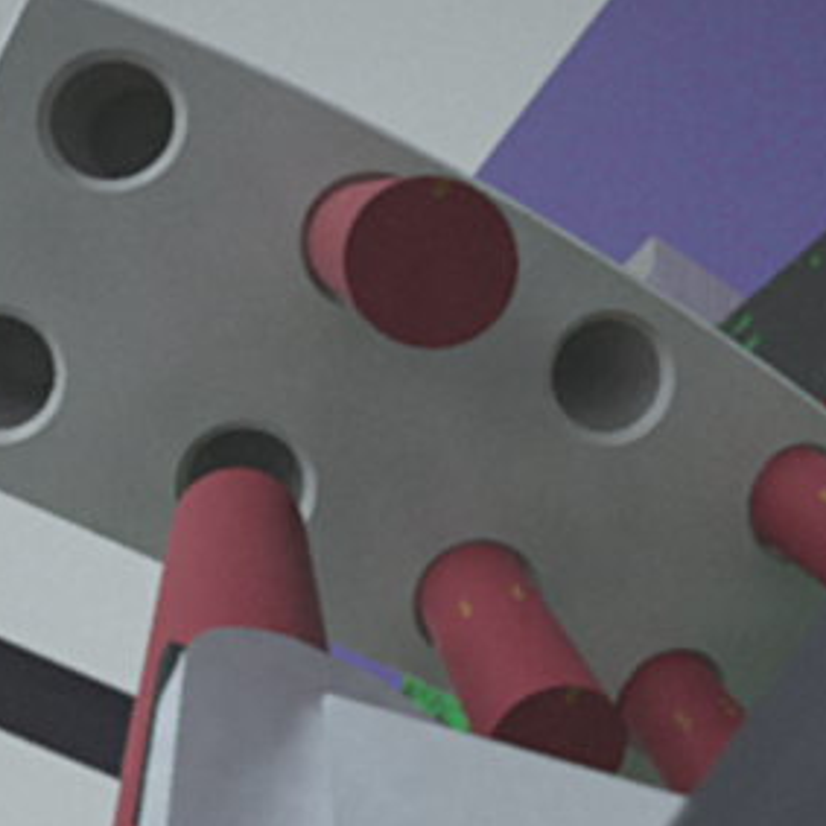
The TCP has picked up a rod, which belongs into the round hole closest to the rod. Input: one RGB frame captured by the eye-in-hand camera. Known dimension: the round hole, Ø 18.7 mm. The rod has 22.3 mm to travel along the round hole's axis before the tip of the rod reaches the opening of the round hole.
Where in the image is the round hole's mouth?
(245, 488)
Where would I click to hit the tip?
(238, 534)
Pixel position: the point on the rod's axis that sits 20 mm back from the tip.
(237, 586)
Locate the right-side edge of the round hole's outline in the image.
(305, 488)
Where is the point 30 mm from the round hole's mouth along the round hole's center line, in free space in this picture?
(246, 550)
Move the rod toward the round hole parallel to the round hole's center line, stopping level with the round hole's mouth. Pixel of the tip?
(238, 490)
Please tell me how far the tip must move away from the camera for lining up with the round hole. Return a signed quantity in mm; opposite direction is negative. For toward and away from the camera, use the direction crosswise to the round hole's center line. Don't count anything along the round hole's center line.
0
